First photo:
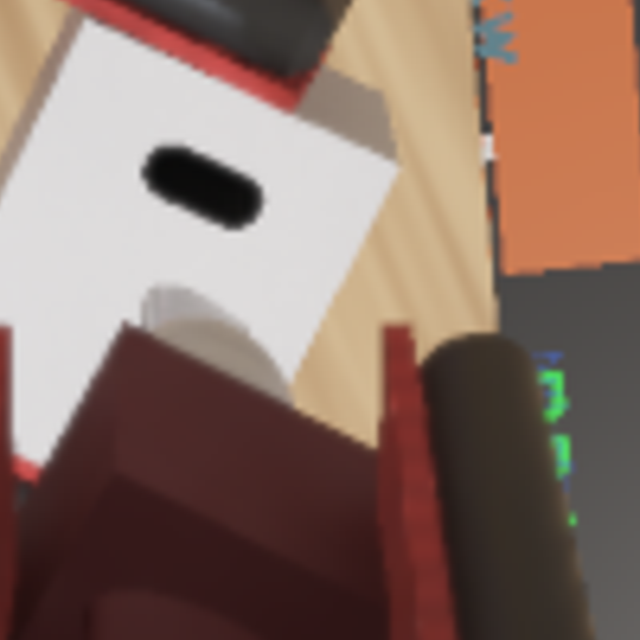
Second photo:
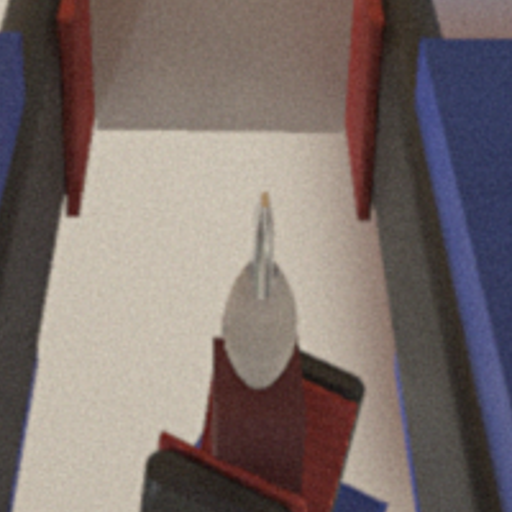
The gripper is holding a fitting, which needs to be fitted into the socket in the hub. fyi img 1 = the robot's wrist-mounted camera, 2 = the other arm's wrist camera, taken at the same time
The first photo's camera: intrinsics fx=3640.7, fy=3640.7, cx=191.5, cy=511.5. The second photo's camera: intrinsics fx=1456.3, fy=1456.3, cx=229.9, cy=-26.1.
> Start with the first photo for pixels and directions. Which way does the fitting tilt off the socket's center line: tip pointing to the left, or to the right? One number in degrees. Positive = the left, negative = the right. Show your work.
Tip at [196, 302]
30 mm back along its center line: [197, 523]
If it were straight, that would be at [197, 523]
The difference has a component of 0.0 px to the left
At about 26.24 px/mm, that's 0.0 / 26.24 = 0.0 mm
Its back end leans asin(0.0 / 30) = 0° that way
Answer: 0
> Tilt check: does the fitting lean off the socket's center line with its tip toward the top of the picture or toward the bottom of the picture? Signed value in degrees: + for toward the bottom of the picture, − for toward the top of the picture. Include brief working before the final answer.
Tip at [196, 302]
30 mm back along its center line: [197, 523]
If it were straight, that would be at [197, 523]
The difference has a component of 0.0 px toward the bottom of the picture
At about 24.69 px/mm, that's 0.0 / 24.69 = 0.0 mm
Its back end leans asin(0.0 / 30) = 0° that way
Answer: 0
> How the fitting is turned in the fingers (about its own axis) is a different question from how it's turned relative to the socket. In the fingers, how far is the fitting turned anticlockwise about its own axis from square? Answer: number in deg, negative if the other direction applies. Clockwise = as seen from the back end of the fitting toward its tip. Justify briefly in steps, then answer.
Across its tip, its midline runs from [175, 291] to [218, 313]
Square in the fingers, that would run from [172, 302] to [221, 302]
So it's rolled about 28° clockwise
Answer: -28
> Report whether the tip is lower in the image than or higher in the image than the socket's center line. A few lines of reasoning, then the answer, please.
Tip at [196, 302], socket at [203, 186]
Gap along the axis ≈ 16.6 mm
Pushed straight in, it lands at [196, 209]
Its miss has a component of 22.5 px toward the bottom of the picture
Scale that way ≈ 19.38 px/mm
Offset = 22.5 / 19.38 = 1.2 mm
Answer: lower
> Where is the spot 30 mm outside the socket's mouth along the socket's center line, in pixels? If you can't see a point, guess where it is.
[204, 364]
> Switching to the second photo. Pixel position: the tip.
[264, 199]
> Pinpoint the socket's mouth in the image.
[282, 70]
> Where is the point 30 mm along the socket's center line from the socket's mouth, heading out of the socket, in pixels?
[272, 294]
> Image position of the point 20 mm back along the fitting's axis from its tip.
[259, 336]
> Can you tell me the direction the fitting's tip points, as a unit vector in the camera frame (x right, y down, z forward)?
[0.01, -0.83, -0.56]
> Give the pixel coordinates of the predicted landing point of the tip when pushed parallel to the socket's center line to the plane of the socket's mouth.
[269, 69]
